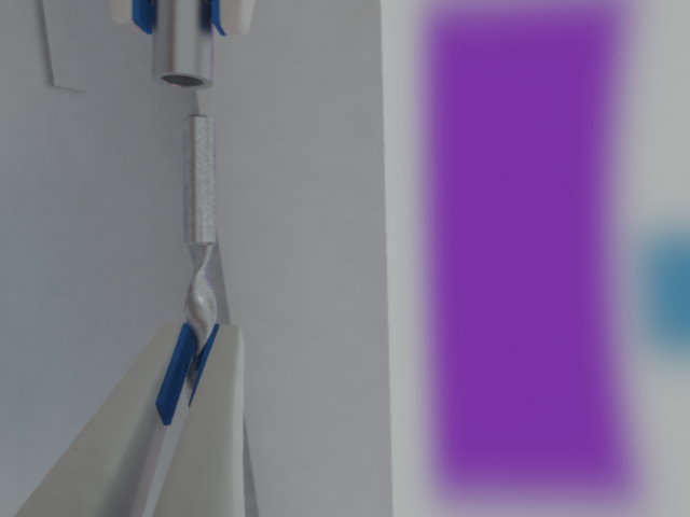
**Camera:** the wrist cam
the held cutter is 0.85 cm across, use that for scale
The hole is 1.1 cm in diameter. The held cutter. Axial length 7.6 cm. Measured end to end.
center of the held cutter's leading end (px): x=198, y=117
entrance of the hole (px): x=182, y=81
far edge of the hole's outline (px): x=182, y=86
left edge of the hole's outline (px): x=161, y=79
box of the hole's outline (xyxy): [161, 75, 203, 87]
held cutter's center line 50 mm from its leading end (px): x=200, y=304
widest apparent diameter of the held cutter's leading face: 26 px
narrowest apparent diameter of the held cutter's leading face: 6 px
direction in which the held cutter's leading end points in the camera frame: [-0.01, -1.00, -0.01]
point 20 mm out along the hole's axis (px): x=181, y=155
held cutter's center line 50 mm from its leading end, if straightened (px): x=195, y=304
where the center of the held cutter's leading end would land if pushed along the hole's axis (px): x=199, y=79
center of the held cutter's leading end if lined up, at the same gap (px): x=182, y=119

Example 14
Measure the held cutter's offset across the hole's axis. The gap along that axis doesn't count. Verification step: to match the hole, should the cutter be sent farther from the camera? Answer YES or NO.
YES

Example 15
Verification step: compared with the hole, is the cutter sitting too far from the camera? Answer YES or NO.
NO

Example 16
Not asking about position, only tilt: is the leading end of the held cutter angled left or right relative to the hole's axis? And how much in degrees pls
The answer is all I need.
left, 1°

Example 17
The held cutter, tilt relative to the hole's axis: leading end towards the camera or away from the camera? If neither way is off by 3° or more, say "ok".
ok

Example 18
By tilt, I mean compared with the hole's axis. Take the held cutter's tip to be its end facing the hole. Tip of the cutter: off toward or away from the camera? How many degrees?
Away, 2°
